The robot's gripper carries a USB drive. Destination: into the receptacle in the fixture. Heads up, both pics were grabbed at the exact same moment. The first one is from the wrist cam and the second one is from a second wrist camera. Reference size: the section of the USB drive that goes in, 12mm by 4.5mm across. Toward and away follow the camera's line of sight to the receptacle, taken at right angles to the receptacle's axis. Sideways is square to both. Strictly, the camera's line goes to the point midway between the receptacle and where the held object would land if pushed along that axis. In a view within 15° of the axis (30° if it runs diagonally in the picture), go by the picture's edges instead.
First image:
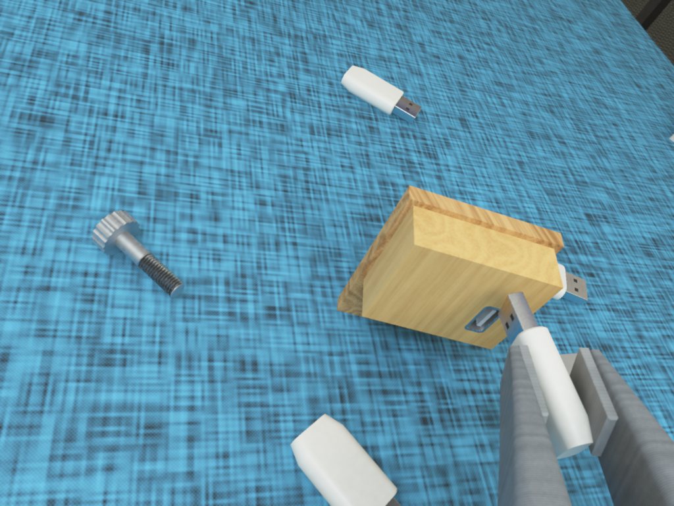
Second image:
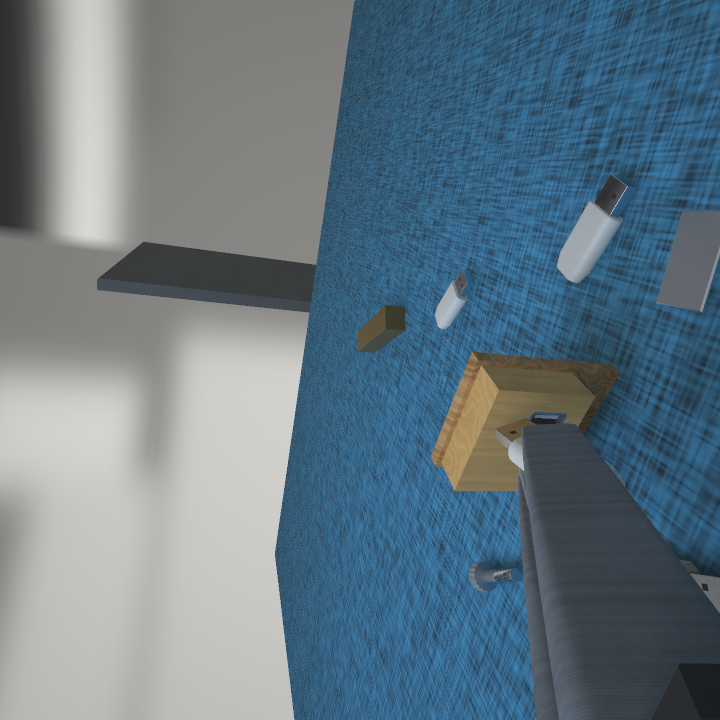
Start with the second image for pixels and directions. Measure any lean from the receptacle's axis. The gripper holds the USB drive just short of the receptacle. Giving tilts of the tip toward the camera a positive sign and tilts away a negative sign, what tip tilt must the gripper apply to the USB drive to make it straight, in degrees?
+11°
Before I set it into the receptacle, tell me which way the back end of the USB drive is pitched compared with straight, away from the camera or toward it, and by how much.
Toward the camera by 11°
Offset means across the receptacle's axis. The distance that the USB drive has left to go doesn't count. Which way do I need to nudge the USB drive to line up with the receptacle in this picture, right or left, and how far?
Right, 11.4 mm
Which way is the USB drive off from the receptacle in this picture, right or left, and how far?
Left, 11.4 mm
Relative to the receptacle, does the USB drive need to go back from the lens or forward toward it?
Back from the lens, 10.8 mm.
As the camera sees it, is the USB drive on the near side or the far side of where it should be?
the near side
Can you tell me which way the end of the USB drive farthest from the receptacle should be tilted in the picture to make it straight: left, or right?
Left
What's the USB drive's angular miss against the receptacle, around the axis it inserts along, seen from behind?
20 degrees counterclockwise
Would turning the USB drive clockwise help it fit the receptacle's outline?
Yes.
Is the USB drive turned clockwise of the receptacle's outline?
No.
